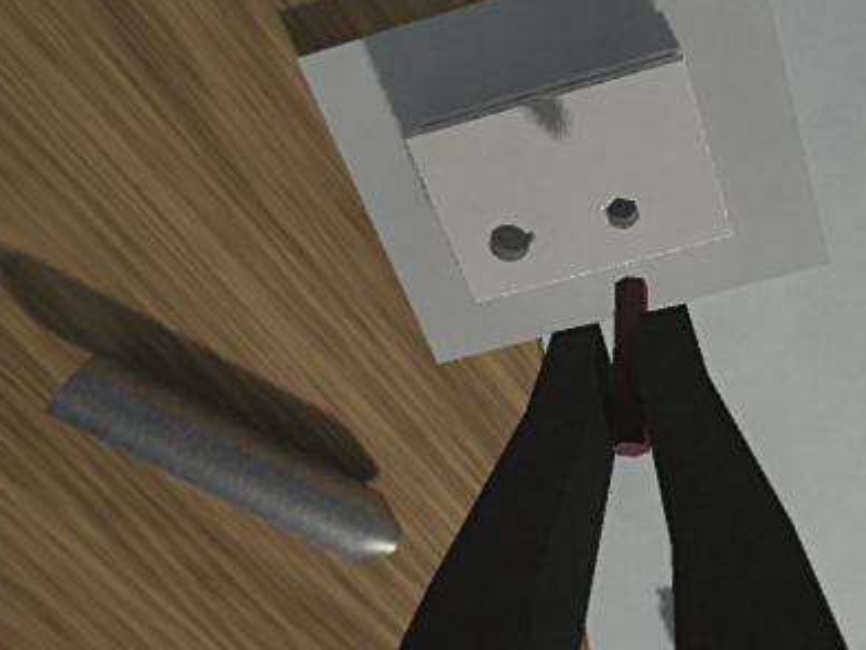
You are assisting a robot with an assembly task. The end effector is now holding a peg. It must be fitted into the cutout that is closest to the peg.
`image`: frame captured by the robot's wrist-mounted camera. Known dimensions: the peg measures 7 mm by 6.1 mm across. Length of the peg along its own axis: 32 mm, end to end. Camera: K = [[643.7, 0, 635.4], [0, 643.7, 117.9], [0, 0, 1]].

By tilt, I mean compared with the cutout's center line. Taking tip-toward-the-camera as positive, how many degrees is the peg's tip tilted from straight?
26 degrees
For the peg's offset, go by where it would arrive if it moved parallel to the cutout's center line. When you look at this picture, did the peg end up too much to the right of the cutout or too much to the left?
right
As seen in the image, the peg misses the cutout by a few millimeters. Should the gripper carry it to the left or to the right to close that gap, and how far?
To the left, 3 mm
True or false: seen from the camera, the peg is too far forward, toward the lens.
False
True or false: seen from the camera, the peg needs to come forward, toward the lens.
True
